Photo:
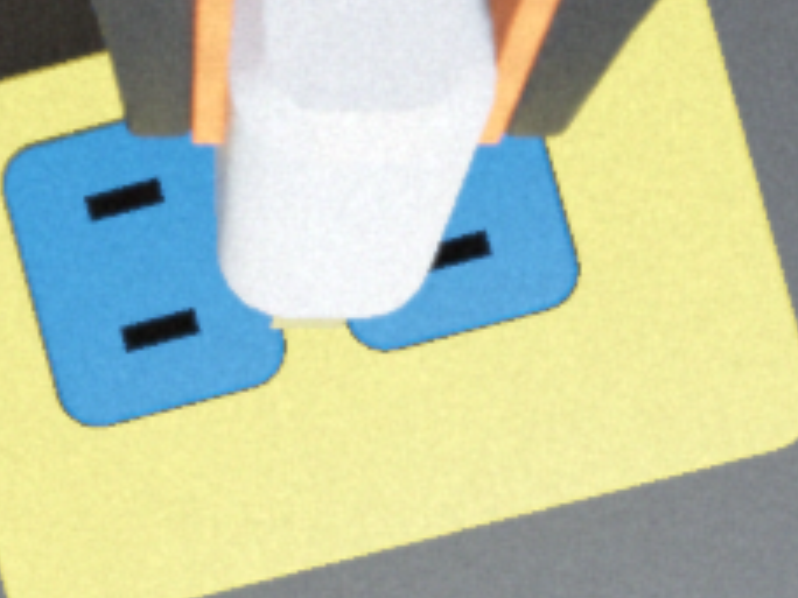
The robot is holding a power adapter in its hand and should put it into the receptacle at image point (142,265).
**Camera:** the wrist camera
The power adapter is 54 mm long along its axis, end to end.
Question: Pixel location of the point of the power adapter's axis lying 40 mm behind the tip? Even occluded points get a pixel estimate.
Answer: (342, 62)

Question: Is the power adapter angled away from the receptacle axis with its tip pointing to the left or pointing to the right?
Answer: left

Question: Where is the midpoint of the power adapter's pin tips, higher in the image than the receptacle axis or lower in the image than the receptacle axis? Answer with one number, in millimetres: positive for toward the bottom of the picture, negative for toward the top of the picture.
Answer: -1.6

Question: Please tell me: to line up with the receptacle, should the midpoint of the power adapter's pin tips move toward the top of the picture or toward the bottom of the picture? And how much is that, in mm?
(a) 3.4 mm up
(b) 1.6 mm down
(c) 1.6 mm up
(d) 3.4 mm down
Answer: b

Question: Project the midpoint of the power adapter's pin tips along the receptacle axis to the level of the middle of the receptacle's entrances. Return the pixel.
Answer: (305, 248)

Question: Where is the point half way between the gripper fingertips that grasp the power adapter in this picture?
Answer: (342, 84)

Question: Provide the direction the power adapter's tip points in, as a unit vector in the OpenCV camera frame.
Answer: [0.00, 0.38, 0.92]

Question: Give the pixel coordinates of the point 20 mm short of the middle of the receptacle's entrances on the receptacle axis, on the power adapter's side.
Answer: (119, 281)

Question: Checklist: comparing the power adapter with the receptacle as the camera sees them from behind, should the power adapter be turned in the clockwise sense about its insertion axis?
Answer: No

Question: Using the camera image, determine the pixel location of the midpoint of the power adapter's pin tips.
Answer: (304, 253)

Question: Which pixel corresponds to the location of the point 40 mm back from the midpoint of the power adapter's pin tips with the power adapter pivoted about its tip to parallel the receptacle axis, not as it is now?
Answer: (297, 289)

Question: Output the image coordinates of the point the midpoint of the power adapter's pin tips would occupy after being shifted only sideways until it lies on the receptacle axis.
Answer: (133, 270)

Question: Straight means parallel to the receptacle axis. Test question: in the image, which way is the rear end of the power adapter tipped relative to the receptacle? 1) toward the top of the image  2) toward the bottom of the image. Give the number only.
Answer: 1
